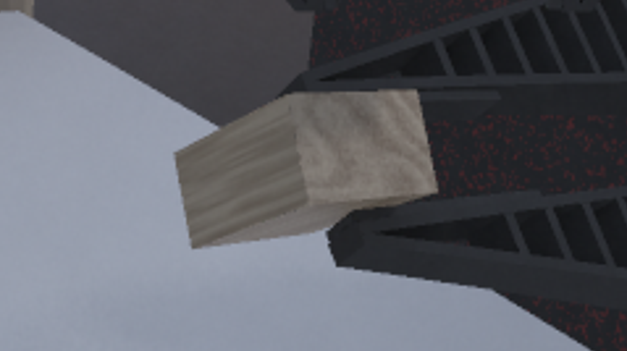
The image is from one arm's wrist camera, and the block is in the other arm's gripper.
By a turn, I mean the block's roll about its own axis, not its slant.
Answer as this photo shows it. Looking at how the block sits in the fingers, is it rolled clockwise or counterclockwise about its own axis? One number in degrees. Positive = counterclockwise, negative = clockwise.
-14
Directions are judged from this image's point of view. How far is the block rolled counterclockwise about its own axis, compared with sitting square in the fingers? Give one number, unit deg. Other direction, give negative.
-14
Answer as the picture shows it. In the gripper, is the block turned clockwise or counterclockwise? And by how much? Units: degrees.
14° clockwise
